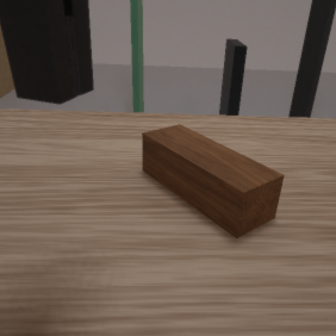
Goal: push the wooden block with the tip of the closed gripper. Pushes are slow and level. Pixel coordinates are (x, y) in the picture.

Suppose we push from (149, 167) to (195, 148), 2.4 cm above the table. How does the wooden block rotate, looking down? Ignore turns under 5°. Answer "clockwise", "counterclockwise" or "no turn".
clockwise
